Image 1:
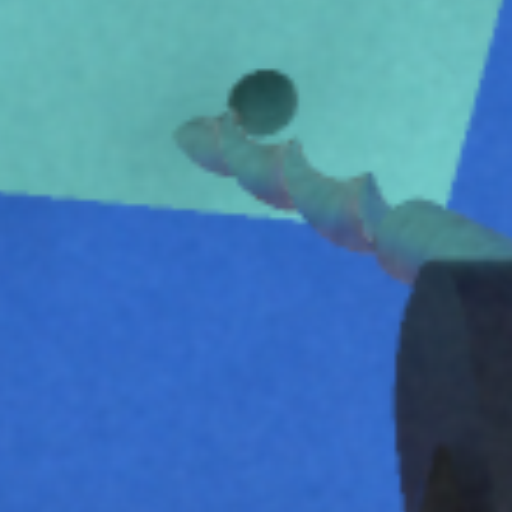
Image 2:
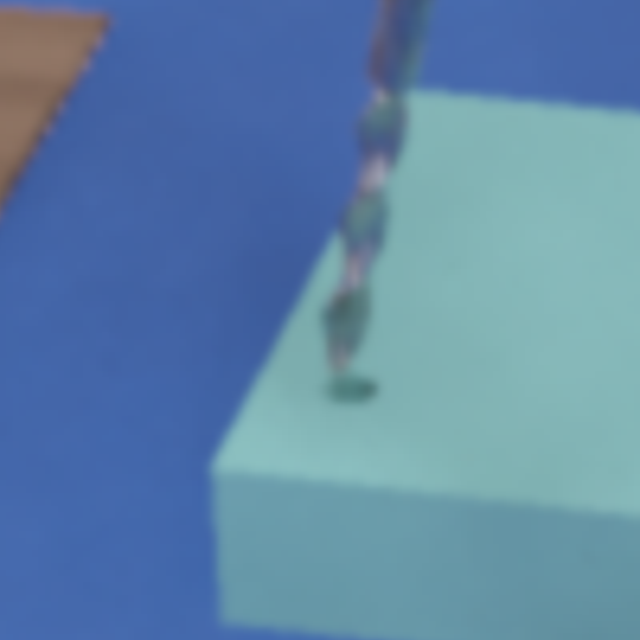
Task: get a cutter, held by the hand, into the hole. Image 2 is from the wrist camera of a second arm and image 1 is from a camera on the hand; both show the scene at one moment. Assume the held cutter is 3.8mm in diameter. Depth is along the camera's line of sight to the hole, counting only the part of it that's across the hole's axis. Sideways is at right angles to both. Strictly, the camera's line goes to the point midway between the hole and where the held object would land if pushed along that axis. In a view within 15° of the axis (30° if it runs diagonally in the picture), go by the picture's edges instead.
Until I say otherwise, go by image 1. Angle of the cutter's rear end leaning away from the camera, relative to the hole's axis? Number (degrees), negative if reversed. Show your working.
Leading end at [203, 130]
30 mm back along its center line: [422, 244]
If it were straight, that would be at [288, 371]
The difference has a component of 56.0 px nearer to the camera
At about 18.95 px/mm, that's 56.0 / 18.95 = 3.0 mm
Its rear end leans asin(3.0 / 30) = 6° that way, so its leading end points further from the camera
Final answer: -6
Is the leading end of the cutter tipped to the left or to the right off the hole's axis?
Left
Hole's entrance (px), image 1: [262, 103]
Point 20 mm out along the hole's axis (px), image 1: [325, 245]
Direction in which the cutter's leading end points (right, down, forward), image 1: [-0.19, -0.33, 0.92]
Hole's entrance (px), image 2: [349, 389]
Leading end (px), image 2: [336, 358]
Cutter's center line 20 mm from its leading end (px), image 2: [373, 168]
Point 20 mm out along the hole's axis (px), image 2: [341, 163]
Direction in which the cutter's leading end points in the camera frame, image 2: [-0.24, 0.72, 0.66]
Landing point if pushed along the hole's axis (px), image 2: [337, 364]
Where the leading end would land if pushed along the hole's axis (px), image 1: [201, 127]
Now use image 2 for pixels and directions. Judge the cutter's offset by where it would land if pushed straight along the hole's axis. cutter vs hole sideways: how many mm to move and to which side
0.9 mm, right
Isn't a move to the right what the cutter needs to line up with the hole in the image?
Yes
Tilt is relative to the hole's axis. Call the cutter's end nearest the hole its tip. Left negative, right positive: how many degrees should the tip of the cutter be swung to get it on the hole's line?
9°
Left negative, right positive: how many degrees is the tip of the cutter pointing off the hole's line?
-9°
